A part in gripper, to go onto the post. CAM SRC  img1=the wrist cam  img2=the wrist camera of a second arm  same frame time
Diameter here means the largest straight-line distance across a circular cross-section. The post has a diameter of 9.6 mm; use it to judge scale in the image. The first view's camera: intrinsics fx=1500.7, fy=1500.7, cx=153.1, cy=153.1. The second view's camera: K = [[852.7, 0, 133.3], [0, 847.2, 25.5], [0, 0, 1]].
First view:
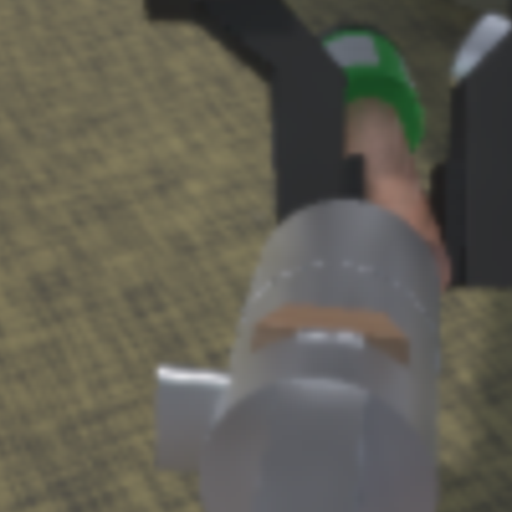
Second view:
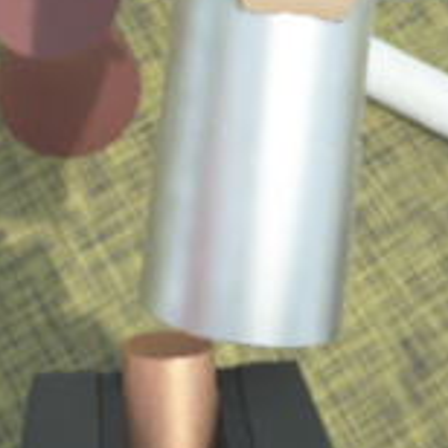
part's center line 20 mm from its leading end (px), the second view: [258, 122]
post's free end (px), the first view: [409, 273]
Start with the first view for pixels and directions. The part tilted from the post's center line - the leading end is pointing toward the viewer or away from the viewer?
away
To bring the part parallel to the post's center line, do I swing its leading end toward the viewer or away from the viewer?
toward
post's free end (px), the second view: [167, 344]
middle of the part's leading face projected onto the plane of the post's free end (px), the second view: [239, 339]
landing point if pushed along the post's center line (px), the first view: [345, 274]
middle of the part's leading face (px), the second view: [238, 312]
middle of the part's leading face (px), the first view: [347, 284]
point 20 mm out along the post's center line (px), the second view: [160, 150]
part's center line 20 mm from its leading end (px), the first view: [335, 359]
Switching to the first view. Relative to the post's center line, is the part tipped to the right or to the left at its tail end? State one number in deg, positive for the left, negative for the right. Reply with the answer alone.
7
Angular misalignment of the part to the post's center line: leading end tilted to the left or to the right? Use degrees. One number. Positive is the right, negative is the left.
7
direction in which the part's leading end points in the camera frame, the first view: [0.18, -0.31, 0.93]
